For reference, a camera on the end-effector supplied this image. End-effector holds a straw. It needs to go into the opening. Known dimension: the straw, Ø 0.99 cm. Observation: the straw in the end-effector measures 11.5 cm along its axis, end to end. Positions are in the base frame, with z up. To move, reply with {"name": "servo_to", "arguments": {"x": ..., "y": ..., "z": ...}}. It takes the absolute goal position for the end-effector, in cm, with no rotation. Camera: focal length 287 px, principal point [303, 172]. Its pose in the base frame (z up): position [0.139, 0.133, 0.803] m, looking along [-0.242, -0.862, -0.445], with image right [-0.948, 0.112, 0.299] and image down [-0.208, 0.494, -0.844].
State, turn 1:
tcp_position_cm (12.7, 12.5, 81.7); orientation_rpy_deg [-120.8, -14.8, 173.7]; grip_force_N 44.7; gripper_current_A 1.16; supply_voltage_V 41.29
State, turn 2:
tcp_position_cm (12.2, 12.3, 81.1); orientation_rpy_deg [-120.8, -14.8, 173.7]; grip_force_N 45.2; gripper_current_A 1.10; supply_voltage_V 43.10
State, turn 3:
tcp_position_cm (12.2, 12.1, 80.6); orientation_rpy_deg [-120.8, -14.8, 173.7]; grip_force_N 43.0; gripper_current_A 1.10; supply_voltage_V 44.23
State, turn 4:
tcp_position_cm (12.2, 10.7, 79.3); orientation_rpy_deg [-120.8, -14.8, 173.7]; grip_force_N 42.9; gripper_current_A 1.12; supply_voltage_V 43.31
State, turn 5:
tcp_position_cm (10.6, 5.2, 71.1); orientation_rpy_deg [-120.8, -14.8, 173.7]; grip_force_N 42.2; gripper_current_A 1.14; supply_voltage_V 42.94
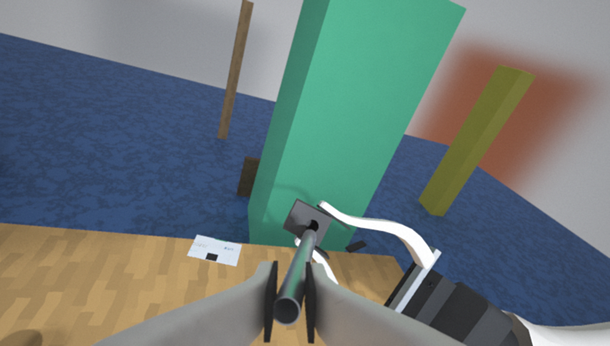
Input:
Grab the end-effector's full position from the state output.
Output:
(10.6, 5.2, 71.1)

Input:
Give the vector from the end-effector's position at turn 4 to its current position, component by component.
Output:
(-1.6, -5.5, -8.2)

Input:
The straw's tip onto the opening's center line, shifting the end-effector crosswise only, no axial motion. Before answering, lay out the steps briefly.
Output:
Now at (10.6, 5.2, 71.1)
Move by (-0.2, -0.2, 0.4)
x: 10.6 - 0.2 = 10.4
y: 5.2 - 0.2 = 5.0
z: 71.1 + 0.4 = 71.5
Answer: {"name": "servo_to", "arguments": {"x": 10.4, "y": 5.0, "z": 71.5}}
